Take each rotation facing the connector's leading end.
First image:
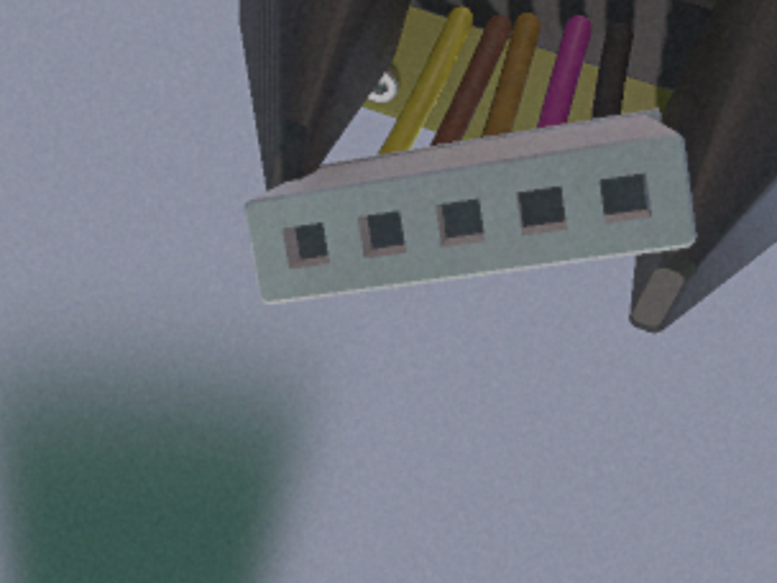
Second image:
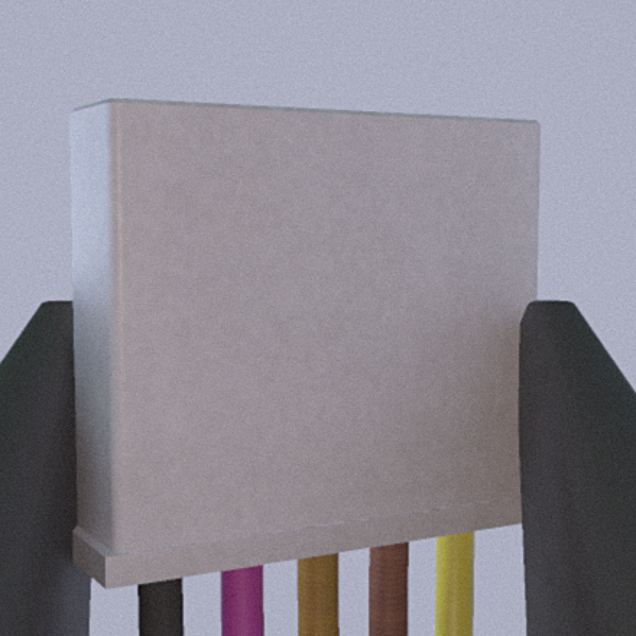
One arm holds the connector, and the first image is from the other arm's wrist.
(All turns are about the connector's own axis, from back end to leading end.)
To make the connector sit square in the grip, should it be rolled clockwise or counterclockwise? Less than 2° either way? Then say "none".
clockwise
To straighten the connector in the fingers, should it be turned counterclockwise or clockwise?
clockwise
